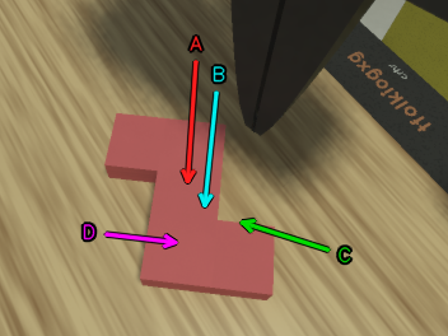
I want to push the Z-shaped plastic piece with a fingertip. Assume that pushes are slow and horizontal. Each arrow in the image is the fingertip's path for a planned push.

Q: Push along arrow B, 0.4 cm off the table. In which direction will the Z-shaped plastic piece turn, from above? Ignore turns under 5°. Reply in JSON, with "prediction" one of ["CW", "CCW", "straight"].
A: {"prediction": "CW"}

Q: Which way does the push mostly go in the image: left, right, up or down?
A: down

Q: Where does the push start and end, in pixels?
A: From (216, 92) to (204, 205)
